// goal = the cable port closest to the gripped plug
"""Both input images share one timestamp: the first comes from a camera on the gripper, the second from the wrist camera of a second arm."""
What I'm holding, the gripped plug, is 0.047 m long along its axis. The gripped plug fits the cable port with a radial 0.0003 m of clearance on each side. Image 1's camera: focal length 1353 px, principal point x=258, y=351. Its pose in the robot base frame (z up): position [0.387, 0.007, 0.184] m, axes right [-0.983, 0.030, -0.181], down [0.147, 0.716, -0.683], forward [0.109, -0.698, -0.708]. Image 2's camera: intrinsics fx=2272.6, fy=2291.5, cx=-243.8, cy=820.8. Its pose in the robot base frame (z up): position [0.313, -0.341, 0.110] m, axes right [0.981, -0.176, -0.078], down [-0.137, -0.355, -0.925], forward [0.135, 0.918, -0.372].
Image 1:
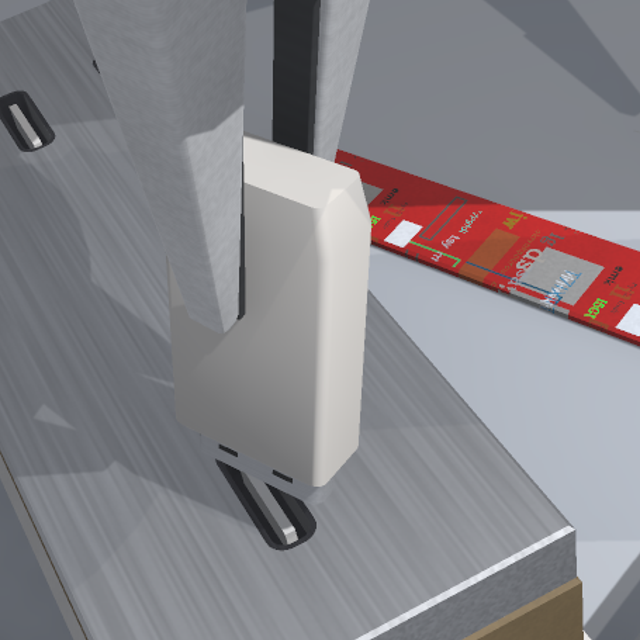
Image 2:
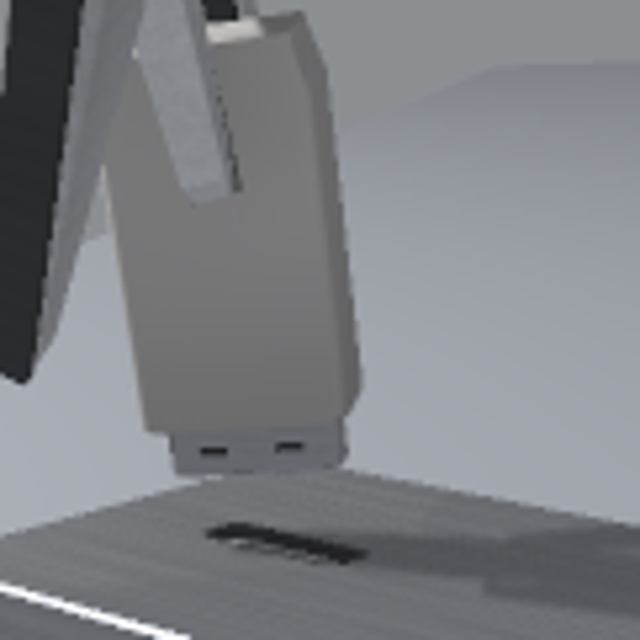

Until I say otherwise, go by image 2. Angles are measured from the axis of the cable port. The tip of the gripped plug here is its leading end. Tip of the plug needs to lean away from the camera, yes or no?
No
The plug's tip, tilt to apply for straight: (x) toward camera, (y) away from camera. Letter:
x
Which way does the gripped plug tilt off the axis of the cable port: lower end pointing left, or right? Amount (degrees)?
Right, 7 deg
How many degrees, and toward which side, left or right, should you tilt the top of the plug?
7 degrees, right
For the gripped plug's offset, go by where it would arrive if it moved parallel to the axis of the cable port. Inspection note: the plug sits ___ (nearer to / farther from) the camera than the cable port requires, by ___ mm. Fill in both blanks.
Farther from, 2 mm
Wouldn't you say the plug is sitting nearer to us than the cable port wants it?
No
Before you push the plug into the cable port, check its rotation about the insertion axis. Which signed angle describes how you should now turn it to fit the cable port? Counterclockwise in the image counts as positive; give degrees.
-31°
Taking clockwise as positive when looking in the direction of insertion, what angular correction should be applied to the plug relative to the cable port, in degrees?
31°
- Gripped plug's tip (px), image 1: x=266, y=467
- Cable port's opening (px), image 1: x=264, y=490
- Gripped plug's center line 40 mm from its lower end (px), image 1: x=265, y=214
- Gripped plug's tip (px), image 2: x=260, y=464
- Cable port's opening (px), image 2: x=284, y=543
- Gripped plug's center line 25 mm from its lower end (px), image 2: x=229, y=244
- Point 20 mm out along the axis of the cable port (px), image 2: x=285, y=362
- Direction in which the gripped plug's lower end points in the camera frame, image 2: [0.23, 0.85, 0.47]
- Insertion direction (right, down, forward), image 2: [0.08, 0.92, 0.37]
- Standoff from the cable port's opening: 8 mm
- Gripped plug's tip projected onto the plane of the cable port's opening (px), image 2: x=259, y=539
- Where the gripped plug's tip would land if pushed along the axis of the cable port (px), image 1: x=277, y=506
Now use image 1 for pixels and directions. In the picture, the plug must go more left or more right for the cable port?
More left
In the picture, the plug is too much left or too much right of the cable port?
Too much right
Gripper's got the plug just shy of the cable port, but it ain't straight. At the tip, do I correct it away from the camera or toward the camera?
Away
